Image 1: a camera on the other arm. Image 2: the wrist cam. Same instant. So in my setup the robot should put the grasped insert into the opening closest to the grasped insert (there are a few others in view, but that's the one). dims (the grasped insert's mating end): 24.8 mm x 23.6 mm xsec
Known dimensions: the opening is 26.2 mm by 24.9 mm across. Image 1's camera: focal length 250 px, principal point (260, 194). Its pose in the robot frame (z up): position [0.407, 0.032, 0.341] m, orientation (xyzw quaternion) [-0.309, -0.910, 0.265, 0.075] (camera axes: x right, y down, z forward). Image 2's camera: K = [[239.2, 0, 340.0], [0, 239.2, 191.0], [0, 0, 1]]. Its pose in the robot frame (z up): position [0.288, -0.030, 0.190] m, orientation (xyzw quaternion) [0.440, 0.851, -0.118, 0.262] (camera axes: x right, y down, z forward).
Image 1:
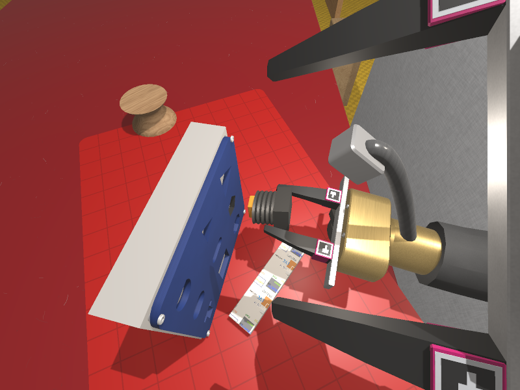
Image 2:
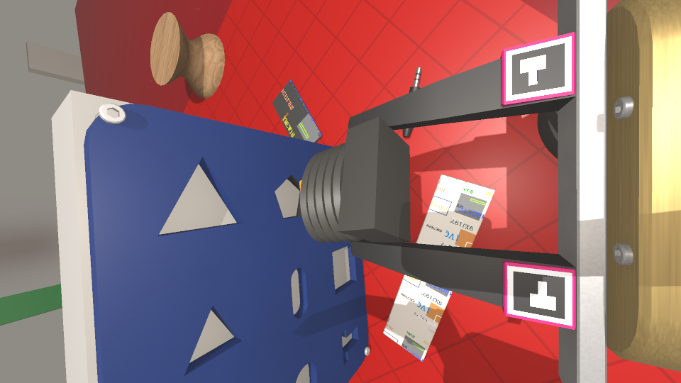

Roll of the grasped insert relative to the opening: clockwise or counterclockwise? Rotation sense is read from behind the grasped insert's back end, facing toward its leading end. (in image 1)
clockwise
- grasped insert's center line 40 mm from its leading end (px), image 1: (285, 208)

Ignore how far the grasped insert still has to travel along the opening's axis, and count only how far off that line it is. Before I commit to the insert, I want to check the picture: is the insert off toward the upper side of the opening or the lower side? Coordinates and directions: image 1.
It's off toward the upper side in the picture.

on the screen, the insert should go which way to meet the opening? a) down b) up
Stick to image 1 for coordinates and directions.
a
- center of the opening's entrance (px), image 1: (232, 205)
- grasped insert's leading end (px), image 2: (315, 196)
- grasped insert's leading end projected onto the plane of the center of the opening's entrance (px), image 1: (231, 202)
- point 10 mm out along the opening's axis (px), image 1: (240, 206)
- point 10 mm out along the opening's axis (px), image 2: (305, 197)

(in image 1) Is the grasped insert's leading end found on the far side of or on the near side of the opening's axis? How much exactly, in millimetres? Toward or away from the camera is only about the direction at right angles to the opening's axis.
near side, 5 mm

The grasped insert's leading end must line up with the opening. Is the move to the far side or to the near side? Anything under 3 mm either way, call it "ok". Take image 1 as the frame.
far side
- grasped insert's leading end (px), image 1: (250, 206)
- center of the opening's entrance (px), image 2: (292, 198)
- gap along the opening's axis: 22 mm
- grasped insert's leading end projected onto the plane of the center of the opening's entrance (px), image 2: (285, 199)

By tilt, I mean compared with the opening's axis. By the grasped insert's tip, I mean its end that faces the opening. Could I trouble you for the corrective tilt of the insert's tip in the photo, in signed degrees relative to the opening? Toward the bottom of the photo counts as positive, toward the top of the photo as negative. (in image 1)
-7.8°

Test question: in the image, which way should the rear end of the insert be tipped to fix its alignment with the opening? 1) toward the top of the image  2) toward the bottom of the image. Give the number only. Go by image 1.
2
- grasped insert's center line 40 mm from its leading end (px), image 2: (383, 182)
